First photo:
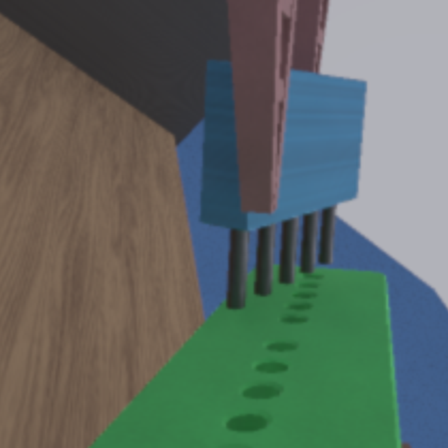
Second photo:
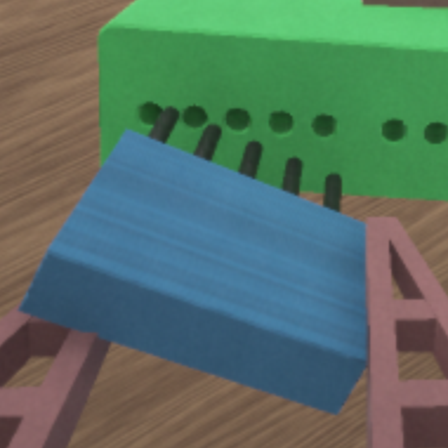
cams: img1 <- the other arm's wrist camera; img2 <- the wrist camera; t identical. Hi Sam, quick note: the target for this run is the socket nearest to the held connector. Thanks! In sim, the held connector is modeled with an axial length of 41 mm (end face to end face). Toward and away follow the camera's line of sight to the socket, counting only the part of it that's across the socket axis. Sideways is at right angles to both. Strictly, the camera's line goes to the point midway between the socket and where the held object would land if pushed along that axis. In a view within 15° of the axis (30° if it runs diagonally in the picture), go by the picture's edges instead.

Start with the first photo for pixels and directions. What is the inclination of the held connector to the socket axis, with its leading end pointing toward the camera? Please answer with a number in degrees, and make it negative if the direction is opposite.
-4

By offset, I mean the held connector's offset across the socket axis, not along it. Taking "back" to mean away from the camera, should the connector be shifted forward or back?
back

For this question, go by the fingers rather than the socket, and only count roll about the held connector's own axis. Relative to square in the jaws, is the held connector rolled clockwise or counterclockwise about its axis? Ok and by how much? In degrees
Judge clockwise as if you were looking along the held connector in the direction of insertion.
23° clockwise

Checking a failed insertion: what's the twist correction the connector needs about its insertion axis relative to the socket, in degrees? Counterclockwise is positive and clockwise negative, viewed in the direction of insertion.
23°

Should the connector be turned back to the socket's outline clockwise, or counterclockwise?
counterclockwise

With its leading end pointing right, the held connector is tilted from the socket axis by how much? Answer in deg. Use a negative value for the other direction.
0
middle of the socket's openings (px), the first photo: [303, 294]
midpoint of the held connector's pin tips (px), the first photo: [286, 281]
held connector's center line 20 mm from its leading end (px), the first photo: [293, 181]
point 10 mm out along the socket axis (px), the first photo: [307, 246]
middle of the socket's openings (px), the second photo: [237, 121]
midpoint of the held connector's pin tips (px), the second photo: [254, 148]
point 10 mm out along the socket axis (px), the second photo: [222, 151]
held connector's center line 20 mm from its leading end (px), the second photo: [233, 222]
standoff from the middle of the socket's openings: 3.4 mm
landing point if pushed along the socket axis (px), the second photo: [258, 138]
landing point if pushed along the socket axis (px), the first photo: [284, 298]

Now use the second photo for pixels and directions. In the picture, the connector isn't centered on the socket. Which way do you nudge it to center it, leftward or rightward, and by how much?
Leftward, 4.9 mm

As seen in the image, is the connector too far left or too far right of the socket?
Too far right
